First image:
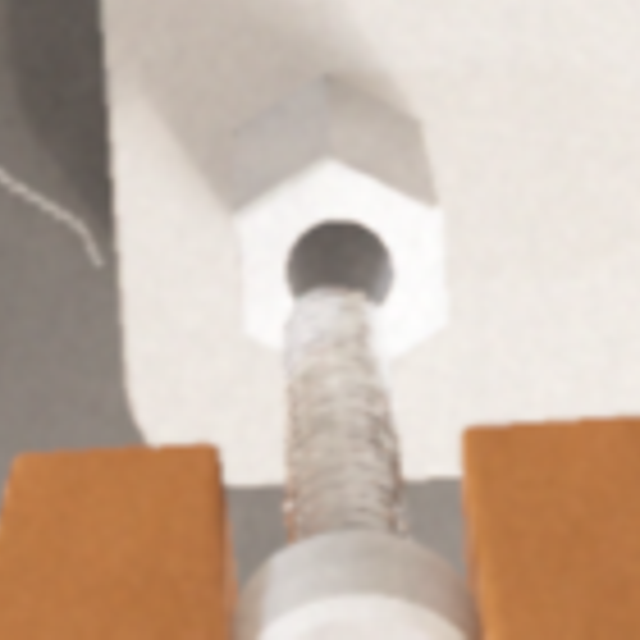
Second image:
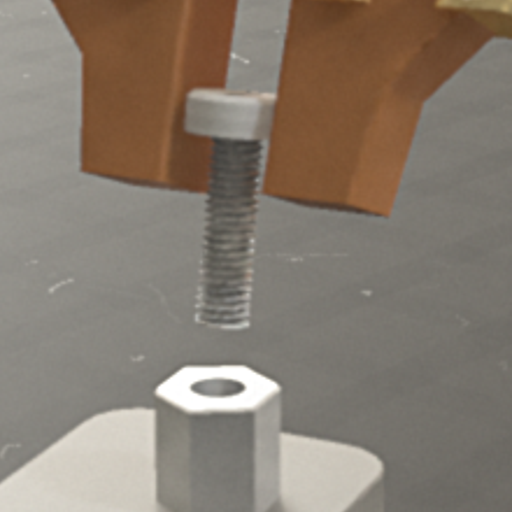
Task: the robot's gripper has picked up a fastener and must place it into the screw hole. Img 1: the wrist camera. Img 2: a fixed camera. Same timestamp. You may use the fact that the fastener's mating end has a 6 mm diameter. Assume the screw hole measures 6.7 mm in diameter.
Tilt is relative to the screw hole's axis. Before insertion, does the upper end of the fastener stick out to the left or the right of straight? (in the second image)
right

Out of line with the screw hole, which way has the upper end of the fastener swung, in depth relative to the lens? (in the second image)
Away from the lens

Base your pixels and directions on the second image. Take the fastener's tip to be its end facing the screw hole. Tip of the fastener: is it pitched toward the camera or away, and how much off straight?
Toward, 10°
